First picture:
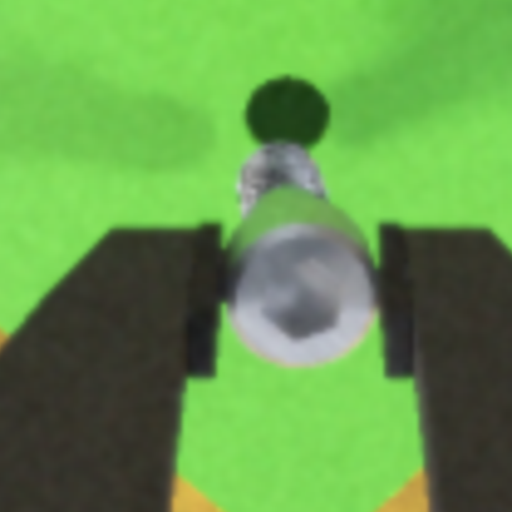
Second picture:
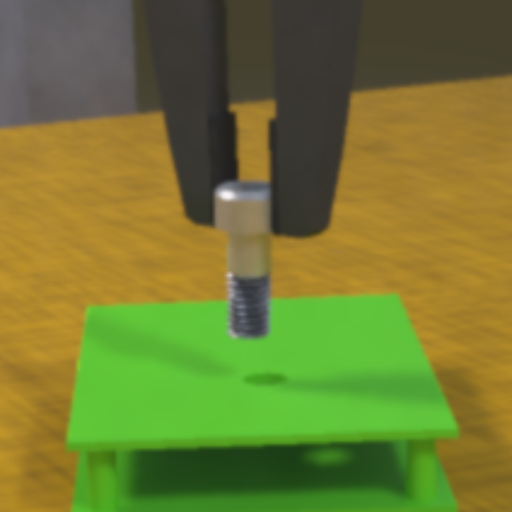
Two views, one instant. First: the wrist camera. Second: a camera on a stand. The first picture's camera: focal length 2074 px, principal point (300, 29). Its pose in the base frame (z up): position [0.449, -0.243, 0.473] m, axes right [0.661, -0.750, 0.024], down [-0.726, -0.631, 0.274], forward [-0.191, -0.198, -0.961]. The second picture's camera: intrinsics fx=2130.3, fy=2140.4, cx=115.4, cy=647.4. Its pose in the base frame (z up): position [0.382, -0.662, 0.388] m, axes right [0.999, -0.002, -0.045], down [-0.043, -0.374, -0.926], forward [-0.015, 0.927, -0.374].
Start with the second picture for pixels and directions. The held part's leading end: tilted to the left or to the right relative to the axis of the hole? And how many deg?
Left, 2°
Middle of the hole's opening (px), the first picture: (287, 117)
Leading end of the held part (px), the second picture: (248, 334)
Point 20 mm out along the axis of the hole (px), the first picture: (291, 191)
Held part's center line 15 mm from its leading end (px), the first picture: (292, 245)
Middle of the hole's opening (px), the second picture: (265, 378)
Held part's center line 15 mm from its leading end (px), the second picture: (249, 251)
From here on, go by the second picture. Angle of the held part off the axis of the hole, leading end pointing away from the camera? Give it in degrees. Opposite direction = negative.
3
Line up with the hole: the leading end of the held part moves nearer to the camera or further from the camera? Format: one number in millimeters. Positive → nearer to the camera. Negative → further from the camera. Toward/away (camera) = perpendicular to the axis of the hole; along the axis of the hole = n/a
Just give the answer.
-1.6
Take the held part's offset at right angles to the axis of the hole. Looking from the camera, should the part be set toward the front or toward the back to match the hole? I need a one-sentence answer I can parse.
It should be set toward the back.
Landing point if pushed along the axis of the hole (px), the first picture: (278, 149)
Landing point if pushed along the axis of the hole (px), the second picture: (249, 381)
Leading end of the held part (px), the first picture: (279, 181)
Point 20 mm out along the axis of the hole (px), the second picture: (263, 268)
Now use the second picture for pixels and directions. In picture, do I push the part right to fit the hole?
Yes
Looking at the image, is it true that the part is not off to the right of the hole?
Yes
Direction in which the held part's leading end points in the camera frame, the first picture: [-0.08, -0.29, 0.95]
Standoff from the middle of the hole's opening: 8.8 mm
